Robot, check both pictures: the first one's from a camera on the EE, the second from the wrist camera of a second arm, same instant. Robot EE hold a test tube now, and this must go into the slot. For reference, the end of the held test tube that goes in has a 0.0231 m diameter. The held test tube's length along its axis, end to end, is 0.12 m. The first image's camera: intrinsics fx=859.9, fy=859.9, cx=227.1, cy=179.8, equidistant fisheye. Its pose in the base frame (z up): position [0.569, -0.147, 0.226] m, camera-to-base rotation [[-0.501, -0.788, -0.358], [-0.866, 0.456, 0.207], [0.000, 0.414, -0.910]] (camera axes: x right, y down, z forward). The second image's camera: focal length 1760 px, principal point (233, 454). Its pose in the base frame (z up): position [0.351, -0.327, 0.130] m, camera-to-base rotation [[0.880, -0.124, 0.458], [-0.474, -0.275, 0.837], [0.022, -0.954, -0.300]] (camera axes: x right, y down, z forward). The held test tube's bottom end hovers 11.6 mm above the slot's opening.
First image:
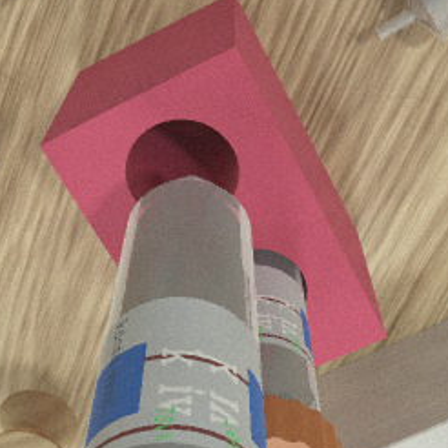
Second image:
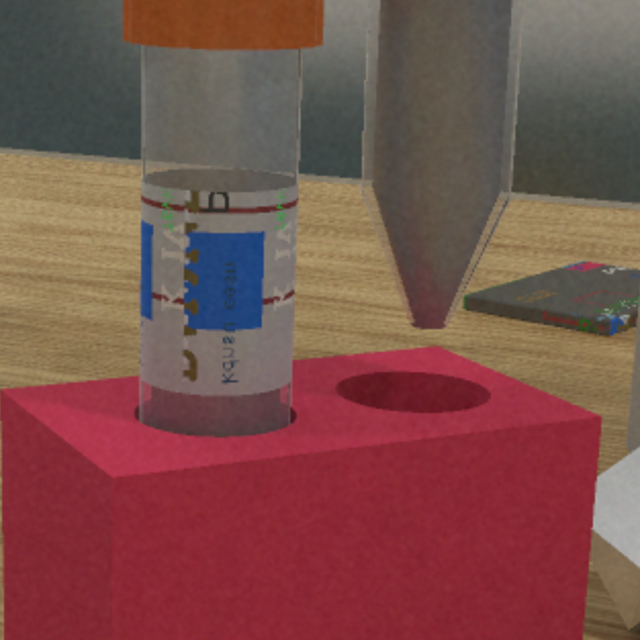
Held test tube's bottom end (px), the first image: (192, 188)
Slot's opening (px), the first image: (182, 172)
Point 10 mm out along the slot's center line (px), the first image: (179, 192)
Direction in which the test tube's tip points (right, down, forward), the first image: [-0.01, -0.42, 0.91]
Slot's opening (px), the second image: (412, 391)
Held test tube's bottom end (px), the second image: (428, 325)
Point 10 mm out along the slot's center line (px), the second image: (416, 331)
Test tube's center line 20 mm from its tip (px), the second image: (435, 199)
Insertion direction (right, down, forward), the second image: [-0.02, 0.95, 0.30]
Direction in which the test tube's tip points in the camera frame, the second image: [-0.02, 0.95, 0.31]
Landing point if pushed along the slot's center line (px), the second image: (424, 396)
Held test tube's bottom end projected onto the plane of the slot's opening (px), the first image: (194, 165)
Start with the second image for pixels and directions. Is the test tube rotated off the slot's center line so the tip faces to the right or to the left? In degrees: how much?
0.2° right
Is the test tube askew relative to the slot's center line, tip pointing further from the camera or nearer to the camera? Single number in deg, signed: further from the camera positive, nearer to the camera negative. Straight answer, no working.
0.5
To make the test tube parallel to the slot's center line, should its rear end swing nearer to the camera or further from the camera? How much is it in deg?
0.5° further
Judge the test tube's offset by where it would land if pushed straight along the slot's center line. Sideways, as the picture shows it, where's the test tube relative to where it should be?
Too far right
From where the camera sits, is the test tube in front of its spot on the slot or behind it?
in front
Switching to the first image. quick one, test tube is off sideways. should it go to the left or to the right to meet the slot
to the left
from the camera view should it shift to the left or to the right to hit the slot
to the left
